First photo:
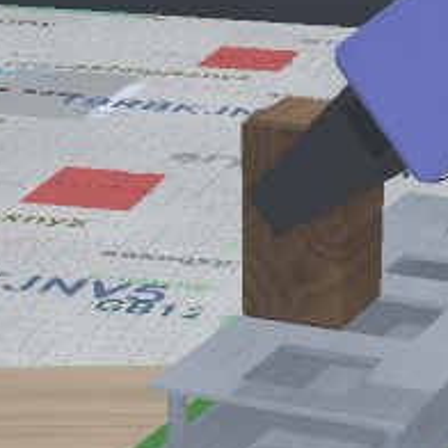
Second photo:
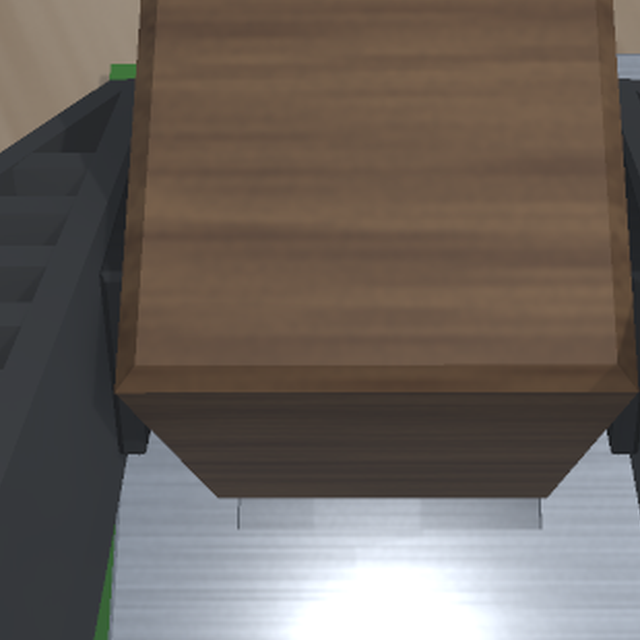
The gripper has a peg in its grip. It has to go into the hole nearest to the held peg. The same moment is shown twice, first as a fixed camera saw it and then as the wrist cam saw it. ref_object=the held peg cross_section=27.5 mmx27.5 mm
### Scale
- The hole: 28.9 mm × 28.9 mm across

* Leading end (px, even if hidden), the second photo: (382, 338)
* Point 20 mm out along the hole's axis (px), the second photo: (390, 332)
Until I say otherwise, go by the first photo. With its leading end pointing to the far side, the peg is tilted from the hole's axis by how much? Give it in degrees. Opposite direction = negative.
0.3
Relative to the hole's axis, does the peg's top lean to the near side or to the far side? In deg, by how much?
Near side, 0.3°
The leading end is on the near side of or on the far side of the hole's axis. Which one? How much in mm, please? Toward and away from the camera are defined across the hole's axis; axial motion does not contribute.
Near side, 1 mm
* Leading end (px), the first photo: (312, 308)
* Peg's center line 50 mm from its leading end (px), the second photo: (376, 147)
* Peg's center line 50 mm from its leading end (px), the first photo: (315, 118)
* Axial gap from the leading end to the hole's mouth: 17 mm
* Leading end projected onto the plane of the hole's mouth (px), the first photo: (311, 369)
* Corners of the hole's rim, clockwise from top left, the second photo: (247, 235), (530, 234), (542, 529), (237, 529)
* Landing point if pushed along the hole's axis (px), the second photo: (382, 375)
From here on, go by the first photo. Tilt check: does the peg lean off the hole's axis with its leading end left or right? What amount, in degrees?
Right, 0.1°
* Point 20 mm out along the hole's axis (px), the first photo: (313, 296)
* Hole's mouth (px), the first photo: (312, 369)
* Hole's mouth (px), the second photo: (389, 376)
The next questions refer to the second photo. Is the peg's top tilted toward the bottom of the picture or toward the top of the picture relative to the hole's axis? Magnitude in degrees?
0.0°
